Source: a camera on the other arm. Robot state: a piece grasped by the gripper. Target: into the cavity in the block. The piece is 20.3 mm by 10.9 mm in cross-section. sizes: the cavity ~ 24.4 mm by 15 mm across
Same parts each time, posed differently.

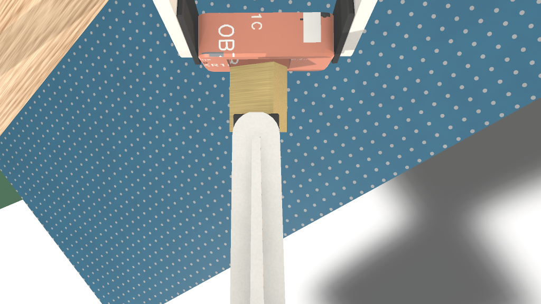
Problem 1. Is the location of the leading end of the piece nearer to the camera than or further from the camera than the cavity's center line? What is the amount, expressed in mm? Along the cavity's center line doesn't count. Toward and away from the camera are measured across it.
1 mm further
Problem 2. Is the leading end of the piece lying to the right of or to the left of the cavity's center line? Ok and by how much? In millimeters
0 mm
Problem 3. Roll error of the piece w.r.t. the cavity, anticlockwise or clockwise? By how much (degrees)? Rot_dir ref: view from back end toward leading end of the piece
31° anticlockwise
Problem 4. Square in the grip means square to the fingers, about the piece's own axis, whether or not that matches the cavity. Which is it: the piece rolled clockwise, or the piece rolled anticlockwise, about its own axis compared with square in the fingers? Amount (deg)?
31° anticlockwise
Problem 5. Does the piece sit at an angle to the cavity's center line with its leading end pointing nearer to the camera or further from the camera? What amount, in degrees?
3° nearer
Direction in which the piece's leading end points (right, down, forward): [0.00, -1.00, -0.02]

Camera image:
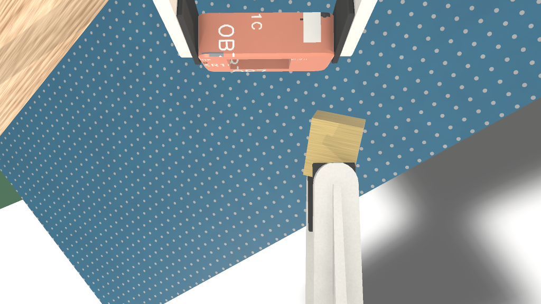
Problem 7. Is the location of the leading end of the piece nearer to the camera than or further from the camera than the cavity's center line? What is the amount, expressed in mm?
5 mm further
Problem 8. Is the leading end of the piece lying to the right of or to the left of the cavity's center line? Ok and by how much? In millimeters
32 mm right
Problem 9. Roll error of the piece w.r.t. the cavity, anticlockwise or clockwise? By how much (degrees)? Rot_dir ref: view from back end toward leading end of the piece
18° anticlockwise
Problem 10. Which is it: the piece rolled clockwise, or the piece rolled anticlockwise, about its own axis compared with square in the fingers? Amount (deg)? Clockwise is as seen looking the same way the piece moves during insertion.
16° anticlockwise
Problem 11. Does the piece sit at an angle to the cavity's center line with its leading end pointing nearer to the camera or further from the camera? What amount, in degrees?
27° nearer
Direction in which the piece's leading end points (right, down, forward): [0.10, -0.89, -0.44]

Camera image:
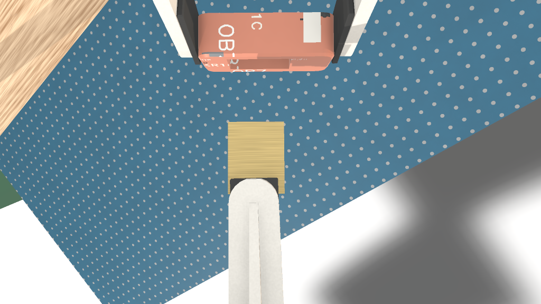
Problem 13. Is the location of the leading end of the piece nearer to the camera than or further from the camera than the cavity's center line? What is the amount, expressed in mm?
7 mm nearer
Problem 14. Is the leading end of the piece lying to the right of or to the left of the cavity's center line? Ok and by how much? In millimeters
1 mm left
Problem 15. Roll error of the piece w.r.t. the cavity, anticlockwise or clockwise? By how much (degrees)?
1° clockwise
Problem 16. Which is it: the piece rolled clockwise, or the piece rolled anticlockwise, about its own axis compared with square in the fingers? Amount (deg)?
2° clockwise
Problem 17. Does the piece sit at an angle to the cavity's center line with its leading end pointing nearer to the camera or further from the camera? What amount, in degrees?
2° further
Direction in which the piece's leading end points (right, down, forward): [-0.01, -1.00, 0.06]

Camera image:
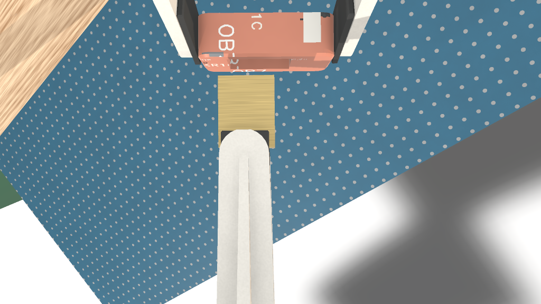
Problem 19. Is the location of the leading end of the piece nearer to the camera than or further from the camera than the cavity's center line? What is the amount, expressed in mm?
8 mm nearer
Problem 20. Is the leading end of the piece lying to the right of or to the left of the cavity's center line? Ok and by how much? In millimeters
5 mm left
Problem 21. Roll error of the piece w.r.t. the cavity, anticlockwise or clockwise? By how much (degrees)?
1° anticlockwise
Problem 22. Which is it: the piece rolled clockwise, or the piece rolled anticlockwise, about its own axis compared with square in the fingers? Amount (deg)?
0°
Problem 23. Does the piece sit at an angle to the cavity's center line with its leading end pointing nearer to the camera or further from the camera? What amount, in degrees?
0°
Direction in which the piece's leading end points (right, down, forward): [-0.01, -1.00, 0.02]

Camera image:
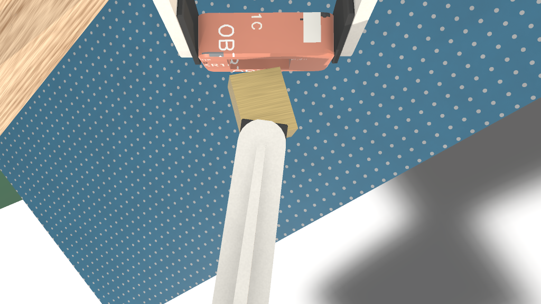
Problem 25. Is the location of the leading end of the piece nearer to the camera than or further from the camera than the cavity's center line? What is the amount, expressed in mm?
1 mm further
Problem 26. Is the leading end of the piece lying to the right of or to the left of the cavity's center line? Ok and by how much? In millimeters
3 mm left
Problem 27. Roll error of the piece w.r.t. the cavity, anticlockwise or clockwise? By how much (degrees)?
11° clockwise
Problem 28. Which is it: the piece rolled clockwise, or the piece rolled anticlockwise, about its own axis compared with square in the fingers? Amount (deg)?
13° clockwise
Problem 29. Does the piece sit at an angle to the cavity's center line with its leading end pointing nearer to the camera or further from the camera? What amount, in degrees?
11° further
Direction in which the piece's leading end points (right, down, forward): [-0.26, -0.95, 0.19]

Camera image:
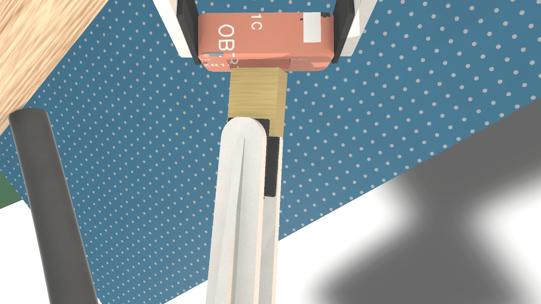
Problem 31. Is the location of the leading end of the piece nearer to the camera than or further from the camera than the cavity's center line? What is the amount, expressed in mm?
3 mm further
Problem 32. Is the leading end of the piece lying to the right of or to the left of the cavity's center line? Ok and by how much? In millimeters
0 mm
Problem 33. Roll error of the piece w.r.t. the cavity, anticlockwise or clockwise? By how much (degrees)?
21° anticlockwise
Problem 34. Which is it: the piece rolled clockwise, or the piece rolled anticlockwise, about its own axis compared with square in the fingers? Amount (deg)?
0°
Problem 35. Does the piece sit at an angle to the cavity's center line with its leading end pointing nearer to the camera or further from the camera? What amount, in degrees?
1° nearer
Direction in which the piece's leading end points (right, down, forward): [0.07, -1.00, 0.00]

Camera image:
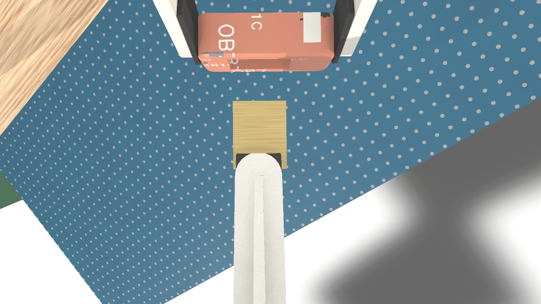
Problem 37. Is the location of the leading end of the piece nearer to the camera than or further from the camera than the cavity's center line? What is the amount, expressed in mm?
0 mm
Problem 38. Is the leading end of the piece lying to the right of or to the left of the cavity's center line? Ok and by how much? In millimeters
0 mm
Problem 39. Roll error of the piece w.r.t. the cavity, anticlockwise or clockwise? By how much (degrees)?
0°
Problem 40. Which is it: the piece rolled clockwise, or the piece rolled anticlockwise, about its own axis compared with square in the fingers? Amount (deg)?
0°
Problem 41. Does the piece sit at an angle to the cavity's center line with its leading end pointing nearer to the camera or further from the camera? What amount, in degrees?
0°
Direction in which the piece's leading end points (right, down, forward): [-0.01, -1.00, 0.02]
